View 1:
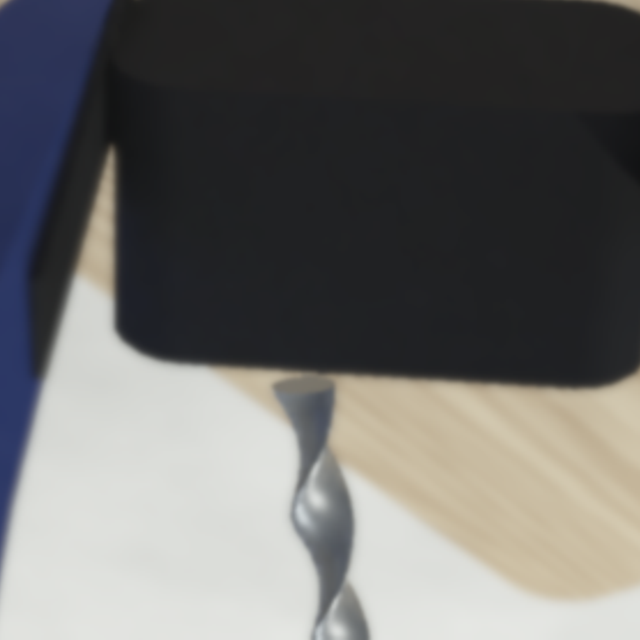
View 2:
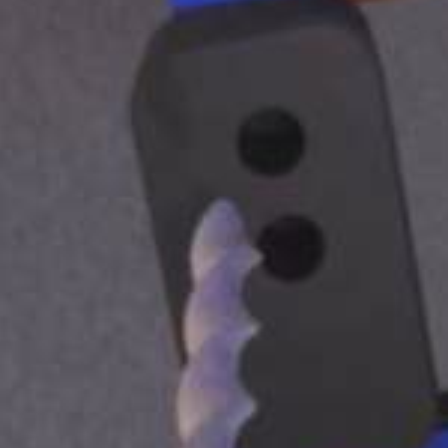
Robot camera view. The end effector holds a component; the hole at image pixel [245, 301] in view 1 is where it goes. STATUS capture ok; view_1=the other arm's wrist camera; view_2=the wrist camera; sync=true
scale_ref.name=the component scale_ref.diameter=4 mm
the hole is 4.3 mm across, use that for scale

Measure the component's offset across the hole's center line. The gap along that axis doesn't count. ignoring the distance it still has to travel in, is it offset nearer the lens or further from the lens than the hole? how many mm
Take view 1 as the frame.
further from the lens, 3.0 mm

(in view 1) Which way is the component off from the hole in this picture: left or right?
right

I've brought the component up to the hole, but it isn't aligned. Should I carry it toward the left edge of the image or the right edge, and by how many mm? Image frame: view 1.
The left edge, 3.5 mm

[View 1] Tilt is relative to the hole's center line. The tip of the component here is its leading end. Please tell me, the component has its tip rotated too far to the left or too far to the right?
Too far to the left.

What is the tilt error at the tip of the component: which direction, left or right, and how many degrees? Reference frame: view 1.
Left, 9°

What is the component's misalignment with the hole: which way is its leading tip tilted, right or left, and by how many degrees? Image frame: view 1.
Left, 9 degrees

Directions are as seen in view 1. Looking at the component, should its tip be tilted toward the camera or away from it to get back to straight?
away
